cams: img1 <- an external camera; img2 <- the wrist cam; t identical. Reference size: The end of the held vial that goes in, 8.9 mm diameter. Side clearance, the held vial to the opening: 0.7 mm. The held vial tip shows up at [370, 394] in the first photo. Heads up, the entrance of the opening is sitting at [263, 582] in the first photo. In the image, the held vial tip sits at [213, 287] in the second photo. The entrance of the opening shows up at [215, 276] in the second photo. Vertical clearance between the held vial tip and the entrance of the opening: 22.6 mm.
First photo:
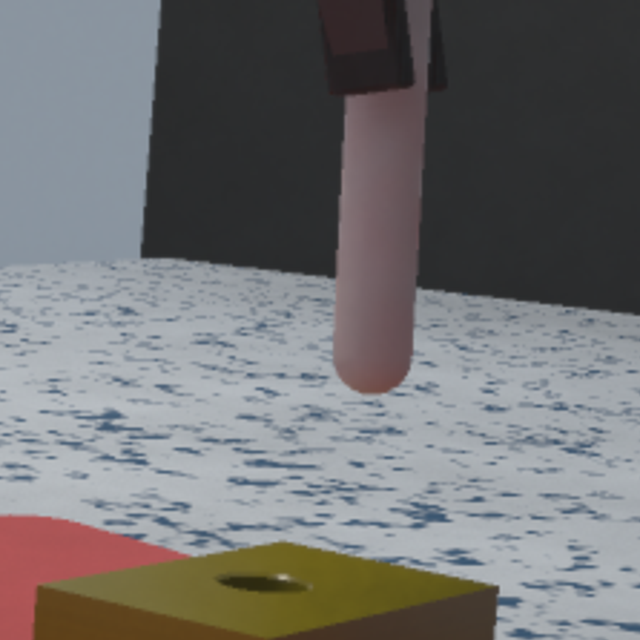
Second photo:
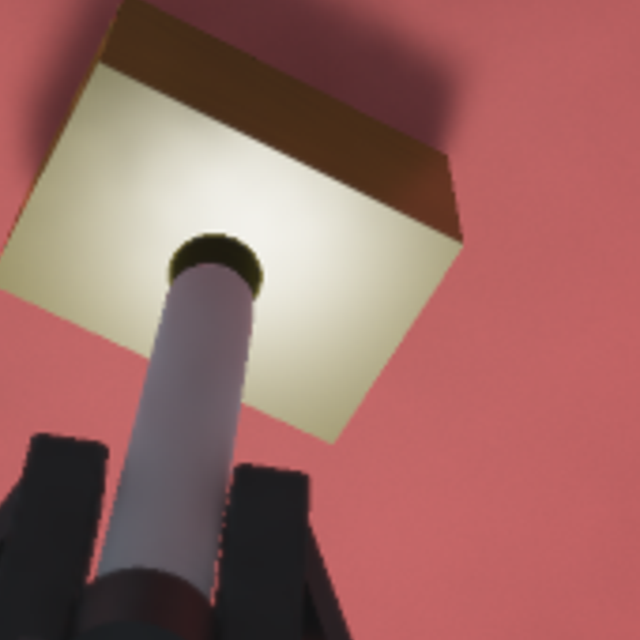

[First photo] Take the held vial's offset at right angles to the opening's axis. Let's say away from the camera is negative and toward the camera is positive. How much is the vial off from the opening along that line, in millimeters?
+2.5 mm

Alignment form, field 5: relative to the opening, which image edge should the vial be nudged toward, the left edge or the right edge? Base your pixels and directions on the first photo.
Left edge

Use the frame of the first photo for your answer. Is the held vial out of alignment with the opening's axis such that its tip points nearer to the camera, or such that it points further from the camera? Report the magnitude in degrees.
Nearer, 2.2°

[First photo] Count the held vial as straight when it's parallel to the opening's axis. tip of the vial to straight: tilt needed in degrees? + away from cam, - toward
+2.2°

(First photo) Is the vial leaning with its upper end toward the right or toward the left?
Its upper end is leaning toward the left.

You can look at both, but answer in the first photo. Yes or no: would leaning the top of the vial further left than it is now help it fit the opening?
no
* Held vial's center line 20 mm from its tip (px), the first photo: [379, 214]
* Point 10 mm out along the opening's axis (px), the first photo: [271, 494]
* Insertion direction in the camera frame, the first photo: [-0.09, 0.99, 0.07]
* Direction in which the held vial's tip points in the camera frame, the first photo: [-0.05, 1.00, 0.03]
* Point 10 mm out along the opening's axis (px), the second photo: [209, 317]
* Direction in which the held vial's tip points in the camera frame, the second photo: [0.09, -0.47, 0.88]
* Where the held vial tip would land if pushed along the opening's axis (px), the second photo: [226, 195]
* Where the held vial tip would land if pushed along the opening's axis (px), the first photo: [352, 594]

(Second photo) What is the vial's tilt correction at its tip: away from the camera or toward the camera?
The tip needs 2.3° away from the camera.

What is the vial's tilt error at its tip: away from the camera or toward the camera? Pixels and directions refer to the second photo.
The tip is off by 2.3° toward the camera.
